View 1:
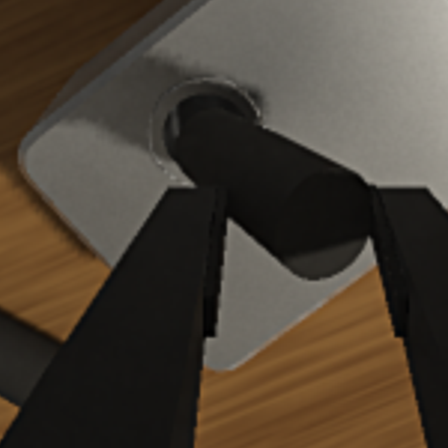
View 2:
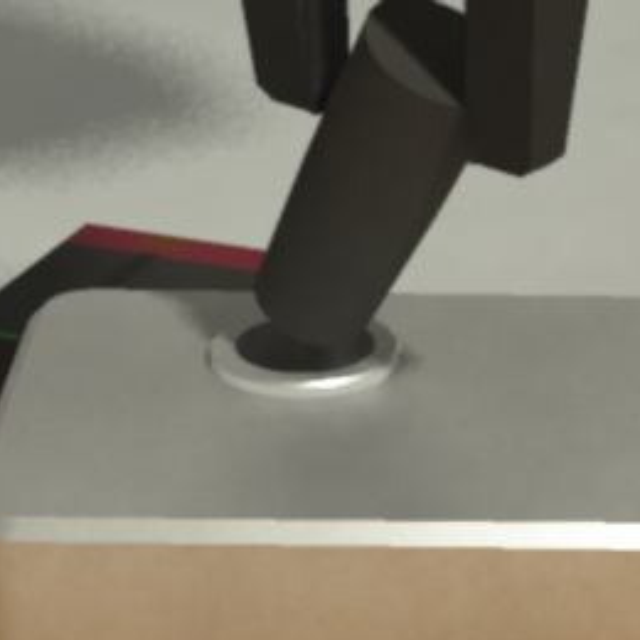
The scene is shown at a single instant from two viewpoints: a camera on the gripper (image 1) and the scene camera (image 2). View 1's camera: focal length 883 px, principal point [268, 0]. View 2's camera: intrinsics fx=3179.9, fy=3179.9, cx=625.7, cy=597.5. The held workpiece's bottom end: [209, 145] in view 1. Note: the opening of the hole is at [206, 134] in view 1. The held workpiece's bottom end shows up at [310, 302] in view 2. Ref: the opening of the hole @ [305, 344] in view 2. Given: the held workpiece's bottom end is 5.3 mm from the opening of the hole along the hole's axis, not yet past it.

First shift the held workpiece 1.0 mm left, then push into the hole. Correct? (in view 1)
Not yet. Swing the held workpiece's back end 28° left and 8° away from the camera, pivoting on its leading end. Then make that move, and slide it straight in.
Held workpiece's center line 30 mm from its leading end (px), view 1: [298, 204]
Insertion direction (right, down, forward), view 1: [0.00, -0.20, 0.98]
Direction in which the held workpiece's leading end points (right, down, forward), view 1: [-0.49, -0.15, 0.86]
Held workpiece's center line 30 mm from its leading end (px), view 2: [411, 104]
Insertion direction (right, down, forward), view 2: [-0.02, 0.88, 0.48]
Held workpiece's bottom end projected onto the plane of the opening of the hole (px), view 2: [312, 346]
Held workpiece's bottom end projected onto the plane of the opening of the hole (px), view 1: [211, 134]
